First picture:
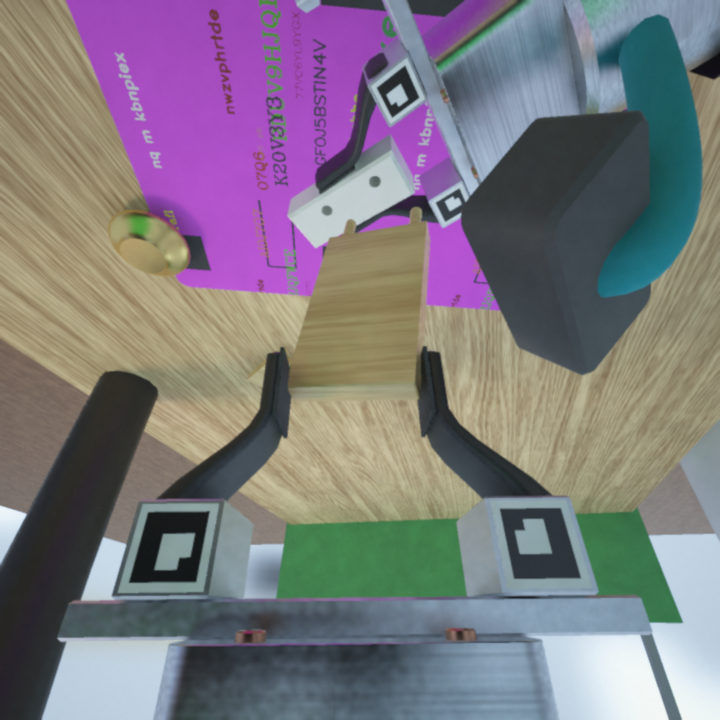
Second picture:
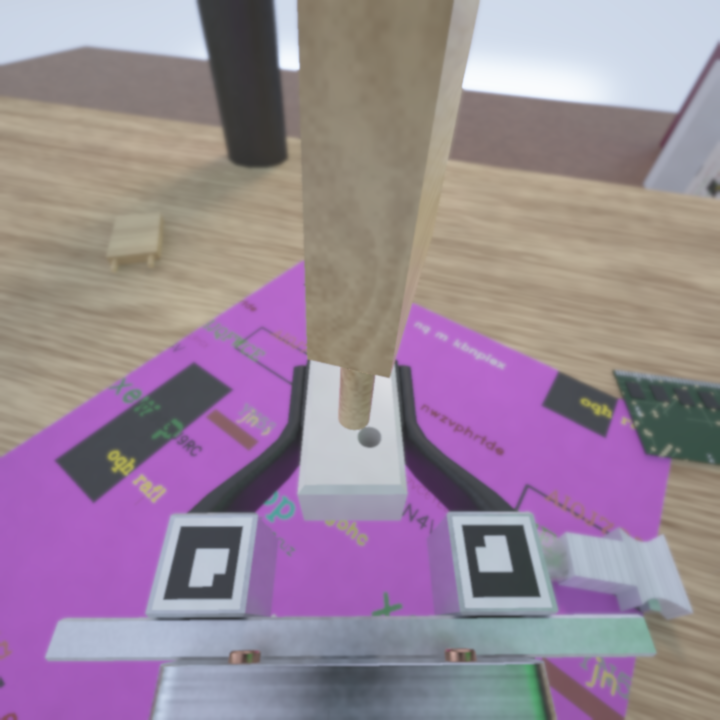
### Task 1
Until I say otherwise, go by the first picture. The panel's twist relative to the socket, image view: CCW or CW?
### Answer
CW
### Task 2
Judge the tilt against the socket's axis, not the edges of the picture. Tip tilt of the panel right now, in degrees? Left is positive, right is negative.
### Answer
-7.4°
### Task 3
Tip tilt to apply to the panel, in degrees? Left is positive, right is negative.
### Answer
+7.4°
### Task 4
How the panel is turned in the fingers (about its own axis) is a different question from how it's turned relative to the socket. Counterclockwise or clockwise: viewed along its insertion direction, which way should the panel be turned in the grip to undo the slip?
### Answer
It should be turned clockwise in the grip.
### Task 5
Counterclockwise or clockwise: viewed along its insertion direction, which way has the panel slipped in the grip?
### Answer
It has slipped counterclockwise in the grip.
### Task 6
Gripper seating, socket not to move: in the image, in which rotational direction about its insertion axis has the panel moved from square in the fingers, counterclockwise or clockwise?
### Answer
Counterclockwise
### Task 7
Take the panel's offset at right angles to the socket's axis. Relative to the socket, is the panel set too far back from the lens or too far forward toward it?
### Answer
Too far forward toward the lens, 8.8 mm.
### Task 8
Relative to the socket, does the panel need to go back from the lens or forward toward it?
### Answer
Back from the lens, 8.8 mm.
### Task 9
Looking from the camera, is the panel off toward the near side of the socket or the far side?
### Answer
Near side
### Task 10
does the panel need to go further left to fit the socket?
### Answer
yes
